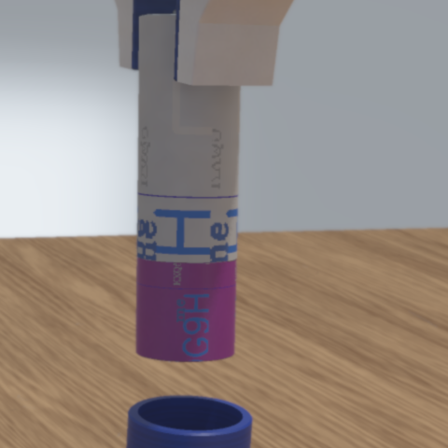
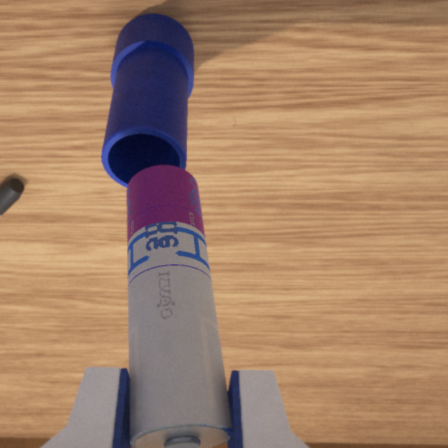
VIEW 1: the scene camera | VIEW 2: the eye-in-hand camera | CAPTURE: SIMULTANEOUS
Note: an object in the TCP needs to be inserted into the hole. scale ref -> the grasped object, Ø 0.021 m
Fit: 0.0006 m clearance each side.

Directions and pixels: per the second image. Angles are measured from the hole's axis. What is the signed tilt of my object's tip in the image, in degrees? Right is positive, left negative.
-6°
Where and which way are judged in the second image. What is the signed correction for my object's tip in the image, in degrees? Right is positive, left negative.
6°
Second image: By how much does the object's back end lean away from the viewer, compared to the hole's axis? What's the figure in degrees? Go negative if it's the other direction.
-1
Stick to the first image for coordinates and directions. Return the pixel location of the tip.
(185, 353)
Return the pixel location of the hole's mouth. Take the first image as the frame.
(190, 413)
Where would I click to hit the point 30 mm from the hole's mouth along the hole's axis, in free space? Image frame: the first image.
(199, 274)
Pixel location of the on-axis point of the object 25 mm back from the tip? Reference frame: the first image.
(187, 236)
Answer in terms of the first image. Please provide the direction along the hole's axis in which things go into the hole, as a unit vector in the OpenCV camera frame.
[-0.08, 0.97, 0.24]
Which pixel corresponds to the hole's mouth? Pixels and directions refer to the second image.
(143, 162)
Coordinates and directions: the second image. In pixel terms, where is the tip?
(162, 191)
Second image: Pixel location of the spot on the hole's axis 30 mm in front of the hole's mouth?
(136, 239)
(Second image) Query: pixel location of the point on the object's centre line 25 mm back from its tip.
(167, 260)
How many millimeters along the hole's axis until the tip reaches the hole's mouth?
11.2 mm
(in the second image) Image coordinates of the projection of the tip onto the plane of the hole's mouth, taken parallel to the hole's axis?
(164, 164)
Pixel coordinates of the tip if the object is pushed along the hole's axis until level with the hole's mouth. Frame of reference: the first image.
(182, 404)
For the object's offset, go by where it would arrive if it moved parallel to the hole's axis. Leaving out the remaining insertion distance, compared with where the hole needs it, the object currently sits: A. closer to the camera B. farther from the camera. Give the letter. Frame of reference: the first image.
B
